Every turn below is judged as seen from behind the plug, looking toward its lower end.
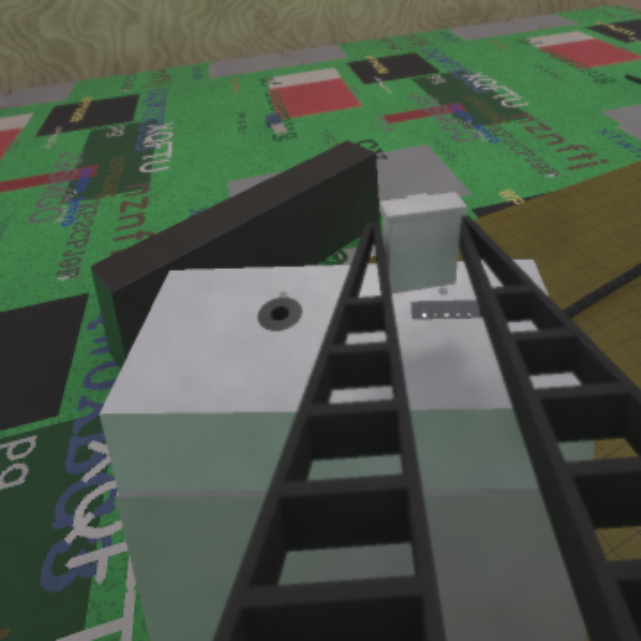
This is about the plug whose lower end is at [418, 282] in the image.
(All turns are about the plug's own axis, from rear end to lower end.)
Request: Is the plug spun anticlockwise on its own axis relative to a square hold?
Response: Yes

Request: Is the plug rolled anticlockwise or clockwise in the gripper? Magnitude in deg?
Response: 12 degrees anticlockwise
